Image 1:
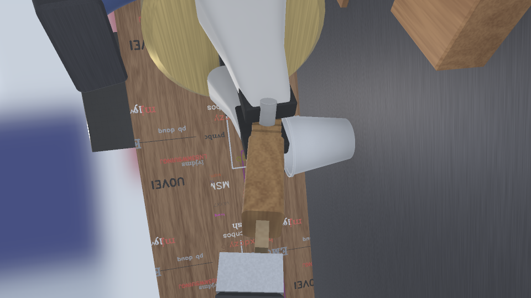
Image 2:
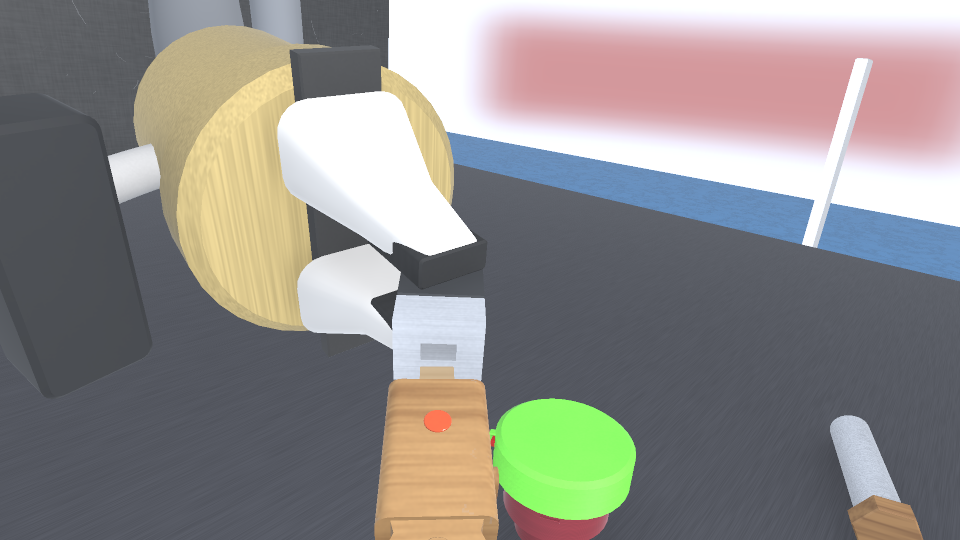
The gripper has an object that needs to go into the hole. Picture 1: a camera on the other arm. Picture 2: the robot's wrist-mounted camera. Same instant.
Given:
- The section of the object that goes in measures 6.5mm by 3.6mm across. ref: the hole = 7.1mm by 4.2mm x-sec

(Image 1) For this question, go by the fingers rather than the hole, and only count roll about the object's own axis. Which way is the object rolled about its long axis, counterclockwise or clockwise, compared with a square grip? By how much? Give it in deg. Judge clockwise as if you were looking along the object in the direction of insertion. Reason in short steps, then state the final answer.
Across its leading end, its midline runs from [254, 251] to [267, 252]
Square in the fingers, that would run from [254, 251] to [267, 252]
So it's rolled about 0°
=> 0°
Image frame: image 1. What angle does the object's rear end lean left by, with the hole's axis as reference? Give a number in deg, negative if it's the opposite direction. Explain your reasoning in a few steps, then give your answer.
Leading end at [261, 251]
30 mm back along its center line: [264, 162]
If it were straight, that would be at [262, 159]
The difference has a component of 2.3 px right
At about 3.04 px/mm, that's 2.3 / 3.04 = 0.8 mm
Its rear end leans asin(0.8 / 30) = 2° that way, so its leading end points left
=> -2
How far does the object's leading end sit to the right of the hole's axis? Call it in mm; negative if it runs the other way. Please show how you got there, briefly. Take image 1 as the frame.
Leading end at [261, 251], hole at [250, 263]
Gap along the axis ≈ 3.2 mm
Pushed straight in, it lands at [260, 263]
Its miss has a component of 10.0 px right
Scale that way ≈ 3.82 px/mm
Offset = 10.0 / 3.82 = 2.6 mm
=> 2.6
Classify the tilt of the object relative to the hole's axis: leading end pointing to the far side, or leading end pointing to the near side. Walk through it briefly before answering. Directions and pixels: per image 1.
Leading end at [261, 251]
30 mm back along its center line: [264, 162]
If it were straight, that would be at [262, 159]
The difference has a component of 2.1 px to the far side
At about 1.71 px/mm, that's 2.1 / 1.71 = 1.2 mm
Its rear end leans asin(1.2 / 30) = 2° that way, so its leading end points to the near side
=> near side
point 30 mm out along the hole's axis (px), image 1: [254, 167]
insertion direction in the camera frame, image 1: [-0.01, 0.80, -0.60]
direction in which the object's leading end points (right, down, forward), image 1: [-0.03, 0.78, -0.63]
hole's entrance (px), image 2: [438, 352]
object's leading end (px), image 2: [436, 373]
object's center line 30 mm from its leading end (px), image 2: [436, 512]
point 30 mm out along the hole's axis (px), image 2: [430, 480]
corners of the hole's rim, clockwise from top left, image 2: [420, 343], [456, 344], [455, 360], [420, 359]
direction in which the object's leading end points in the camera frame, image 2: [-0.06, -0.54, 0.84]
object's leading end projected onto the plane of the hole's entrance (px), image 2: [437, 362]
